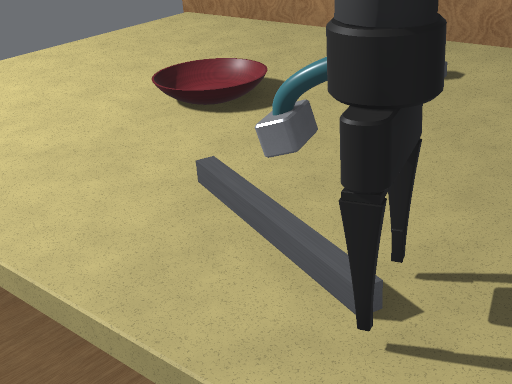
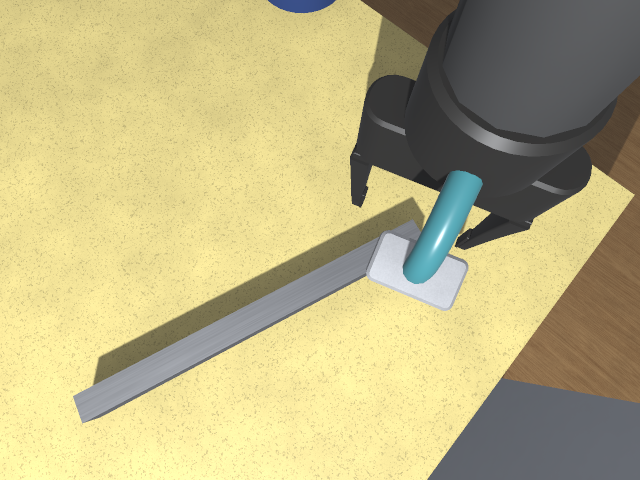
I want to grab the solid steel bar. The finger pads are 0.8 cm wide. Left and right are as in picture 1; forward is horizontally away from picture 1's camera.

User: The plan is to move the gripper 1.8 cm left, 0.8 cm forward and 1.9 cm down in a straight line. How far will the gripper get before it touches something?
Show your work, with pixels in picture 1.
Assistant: Path of the gripper's tip: (382, 291) to (354, 308)
Height above the table: 1.4 cm to -0.5 cm
After 2.0 cm, a finger hits the table at (381, 275).
Answer: About 2.0 cm
